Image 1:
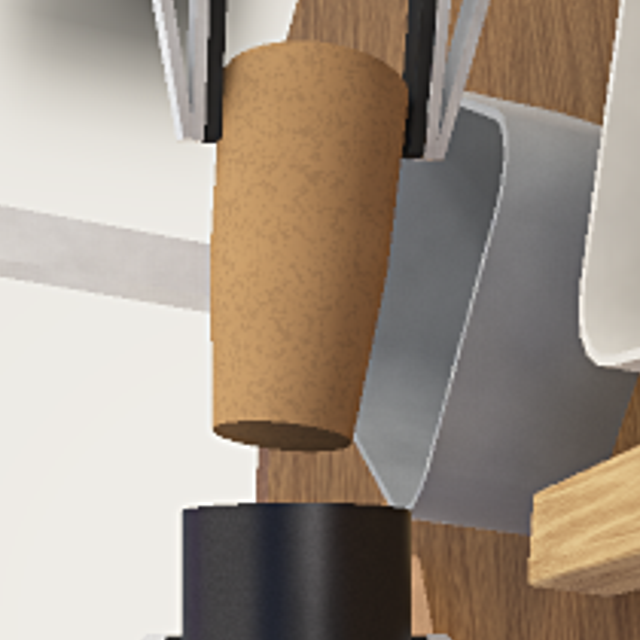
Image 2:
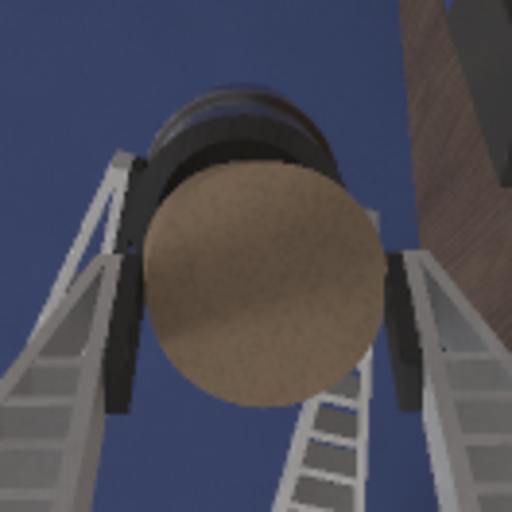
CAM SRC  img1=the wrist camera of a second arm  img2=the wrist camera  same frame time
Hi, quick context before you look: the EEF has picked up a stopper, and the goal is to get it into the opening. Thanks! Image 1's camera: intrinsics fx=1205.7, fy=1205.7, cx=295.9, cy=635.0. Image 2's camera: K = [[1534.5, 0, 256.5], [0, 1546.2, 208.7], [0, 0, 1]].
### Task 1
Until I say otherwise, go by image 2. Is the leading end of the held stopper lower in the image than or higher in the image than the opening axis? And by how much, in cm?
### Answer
lower, 0.16 cm

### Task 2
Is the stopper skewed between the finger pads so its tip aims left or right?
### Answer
left

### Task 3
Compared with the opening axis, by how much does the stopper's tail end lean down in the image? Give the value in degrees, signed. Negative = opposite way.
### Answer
-2

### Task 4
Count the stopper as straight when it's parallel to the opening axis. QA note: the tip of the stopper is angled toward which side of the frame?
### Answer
Left

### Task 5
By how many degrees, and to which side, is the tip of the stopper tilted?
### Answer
6° to the left
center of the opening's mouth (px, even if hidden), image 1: (296, 512)
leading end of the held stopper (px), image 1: (282, 437)
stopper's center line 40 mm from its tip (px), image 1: (310, 134)
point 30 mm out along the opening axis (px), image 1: (296, 282)
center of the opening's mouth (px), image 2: (241, 226)
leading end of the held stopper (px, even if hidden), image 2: (224, 246)
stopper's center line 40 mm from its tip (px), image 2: (260, 279)
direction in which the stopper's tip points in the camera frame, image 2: [-0.12, -0.06, 0.99]
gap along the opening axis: 0.95 cm
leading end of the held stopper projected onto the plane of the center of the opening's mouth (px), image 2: (225, 237)
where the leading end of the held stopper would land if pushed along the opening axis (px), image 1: (282, 510)
